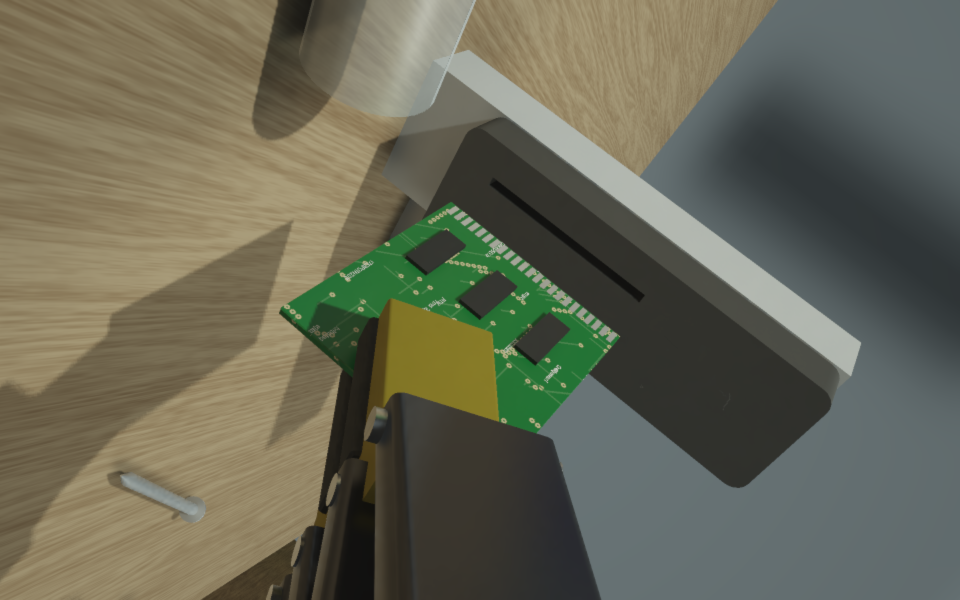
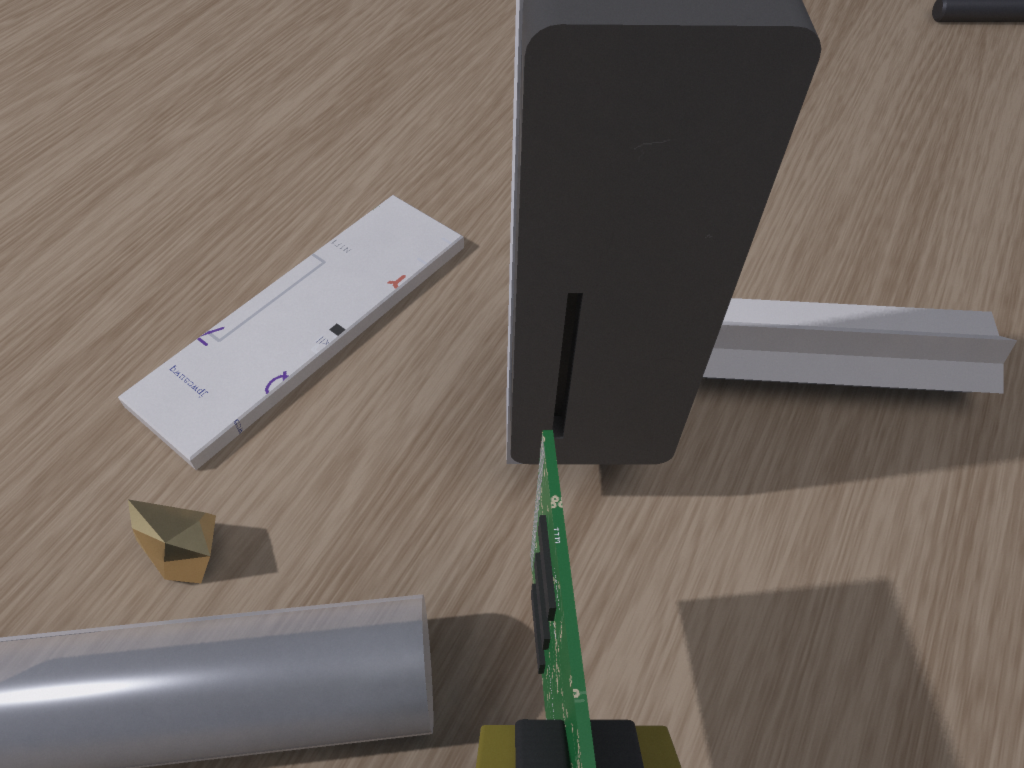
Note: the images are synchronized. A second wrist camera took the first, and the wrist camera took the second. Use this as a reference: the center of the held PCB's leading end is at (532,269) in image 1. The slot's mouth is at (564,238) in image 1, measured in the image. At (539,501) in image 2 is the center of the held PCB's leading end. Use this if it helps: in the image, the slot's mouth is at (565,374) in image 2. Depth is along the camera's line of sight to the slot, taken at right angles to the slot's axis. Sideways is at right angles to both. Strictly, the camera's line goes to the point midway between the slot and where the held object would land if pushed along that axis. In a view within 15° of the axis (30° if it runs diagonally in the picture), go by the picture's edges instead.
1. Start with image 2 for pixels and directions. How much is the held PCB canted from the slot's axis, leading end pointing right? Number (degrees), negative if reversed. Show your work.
Leading end at (539,501)
30 mm back along its center line: (559,677)
If it were straight, that would be at (545,677)
The difference has a component of 13.3 px right
At about 6.53 px/mm, that's 13.3 / 6.53 = 2.0 mm
Its rear end leans asin(2.0 / 30) = 4° that way, so its leading end points left
Final answer: -4

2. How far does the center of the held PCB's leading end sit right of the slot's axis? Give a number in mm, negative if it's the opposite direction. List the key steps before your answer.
Leading end at (539,501), slot at (565,374)
Gap along the axis ≈ 29.7 mm
Pushed straight in, it lands at (535,366)
Its miss has a component of 29.5 px left
Scale that way ≈ 5.01 px/mm
Offset = 29.5 / 5.01 = 5.9 mm
Final answer: -5.9

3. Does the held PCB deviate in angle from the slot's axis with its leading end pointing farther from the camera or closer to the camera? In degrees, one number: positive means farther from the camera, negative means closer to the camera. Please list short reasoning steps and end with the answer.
If it were straight, the held PCB would be seen about 63° from end-on
It's seen about 63° from end-on
Its rear end leans 63 - 63 = 0°
Final answer: 0

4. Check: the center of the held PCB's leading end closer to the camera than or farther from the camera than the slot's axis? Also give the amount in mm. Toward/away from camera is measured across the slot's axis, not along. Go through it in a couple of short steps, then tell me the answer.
Image 2: leading end at (539,501), slot at (565,374)
Image 1: leading end at (532,269), slot at (564,238)
Let g be the gap along the axis, d the offset away from image 2's camera, and s the offset to the right in image 2
s ≈ -5.9 mm
In image 2 it looks 21.9 mm out along the axis: 0.8 g + 0.59 d + 0.01 s = 21.9
In image 1 it looks 0.9 mm across the axis (down is positive): -0.94 d + 0.35 s = 0.9
Solving: g = 29.8 mm, d = -3.2 mm
Final answer: 3.2 mm closer
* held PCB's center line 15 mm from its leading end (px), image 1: (497,298)
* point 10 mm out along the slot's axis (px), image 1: (547,252)
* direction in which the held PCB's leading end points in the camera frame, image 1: [0.52, -0.43, 0.74]
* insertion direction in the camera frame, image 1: [0.49, -0.39, 0.78]
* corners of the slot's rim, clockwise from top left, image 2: (567,292), (583,292), (563,438), (551,438)
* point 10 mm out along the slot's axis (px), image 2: (567,416)
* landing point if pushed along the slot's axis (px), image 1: (585,227)
